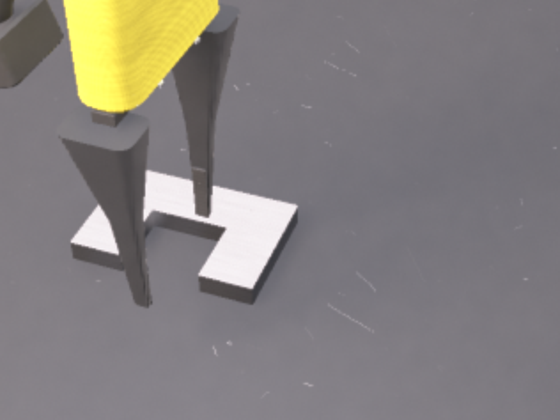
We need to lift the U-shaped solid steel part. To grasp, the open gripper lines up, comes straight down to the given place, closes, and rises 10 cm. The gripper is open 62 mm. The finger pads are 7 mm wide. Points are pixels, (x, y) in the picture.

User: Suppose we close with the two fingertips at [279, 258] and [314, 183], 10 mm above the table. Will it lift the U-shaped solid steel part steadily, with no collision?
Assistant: No.
